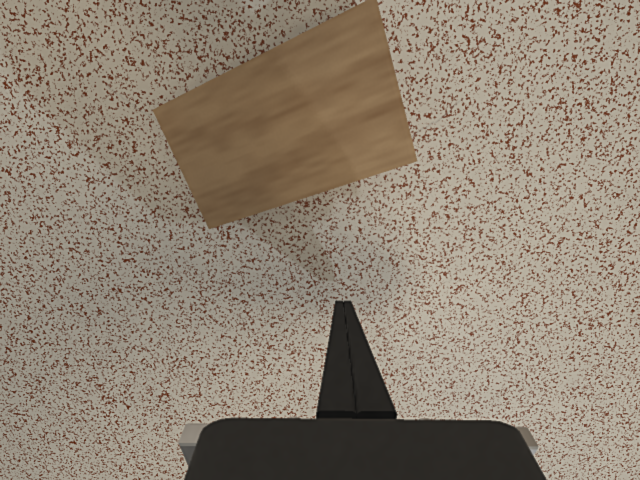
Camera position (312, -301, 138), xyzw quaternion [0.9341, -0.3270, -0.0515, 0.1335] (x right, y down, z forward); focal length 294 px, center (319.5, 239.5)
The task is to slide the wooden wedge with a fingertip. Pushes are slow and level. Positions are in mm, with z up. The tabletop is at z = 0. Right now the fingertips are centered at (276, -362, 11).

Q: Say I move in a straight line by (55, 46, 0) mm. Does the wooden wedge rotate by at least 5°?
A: Yes

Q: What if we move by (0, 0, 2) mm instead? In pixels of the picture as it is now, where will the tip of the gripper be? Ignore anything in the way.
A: (343, 307)

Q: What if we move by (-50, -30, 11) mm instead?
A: (301, 415)

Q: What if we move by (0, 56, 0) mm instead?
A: (266, 215)
